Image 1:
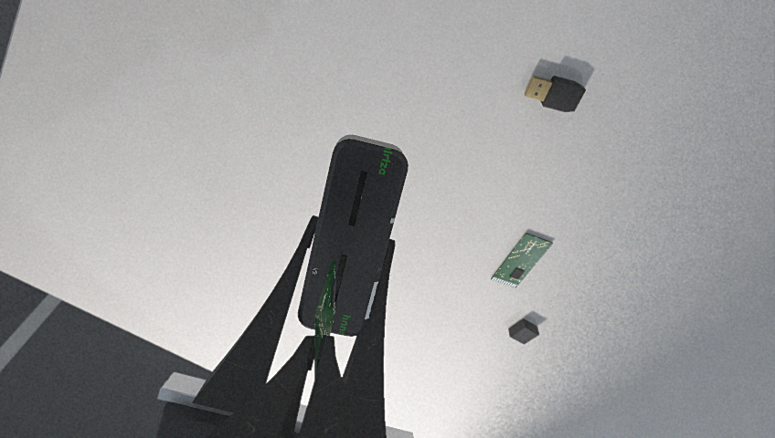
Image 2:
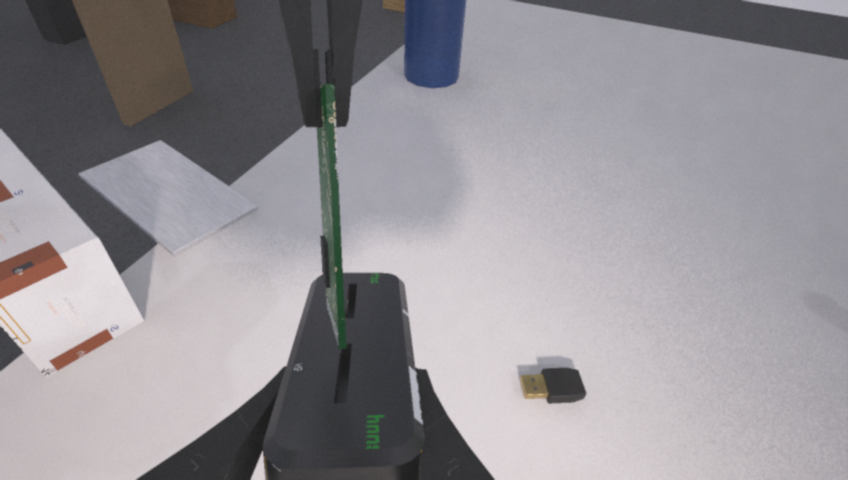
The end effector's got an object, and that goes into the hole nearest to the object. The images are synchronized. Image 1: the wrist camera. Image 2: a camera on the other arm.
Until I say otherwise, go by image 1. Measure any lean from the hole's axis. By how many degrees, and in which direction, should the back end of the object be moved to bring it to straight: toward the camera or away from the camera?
4°, away from the camera

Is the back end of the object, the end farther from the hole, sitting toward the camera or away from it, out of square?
Toward the camera

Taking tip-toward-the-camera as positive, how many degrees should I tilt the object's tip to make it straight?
4 degrees

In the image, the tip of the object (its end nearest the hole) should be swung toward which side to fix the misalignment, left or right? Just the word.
left

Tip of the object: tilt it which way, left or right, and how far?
2° to the left

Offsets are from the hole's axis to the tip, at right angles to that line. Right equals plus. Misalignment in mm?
-2 mm

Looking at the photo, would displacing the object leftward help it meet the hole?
No

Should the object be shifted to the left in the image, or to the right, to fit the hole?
It should be shifted to the right.

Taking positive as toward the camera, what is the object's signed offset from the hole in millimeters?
+1 mm

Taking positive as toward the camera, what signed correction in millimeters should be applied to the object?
-1 mm

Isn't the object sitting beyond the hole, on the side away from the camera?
No

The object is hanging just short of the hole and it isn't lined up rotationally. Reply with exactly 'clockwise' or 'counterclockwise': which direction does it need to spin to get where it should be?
clockwise

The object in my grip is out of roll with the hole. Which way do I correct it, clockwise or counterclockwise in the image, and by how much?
Clockwise, by 12°.

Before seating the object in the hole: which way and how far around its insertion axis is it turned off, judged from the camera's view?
counterclockwise 12°
